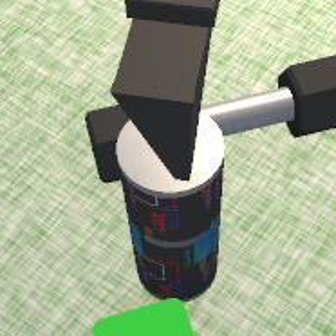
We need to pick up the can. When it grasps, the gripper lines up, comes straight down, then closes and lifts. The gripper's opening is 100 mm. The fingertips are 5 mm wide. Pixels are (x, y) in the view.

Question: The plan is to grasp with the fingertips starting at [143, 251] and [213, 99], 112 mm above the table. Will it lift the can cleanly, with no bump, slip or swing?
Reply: Yes.
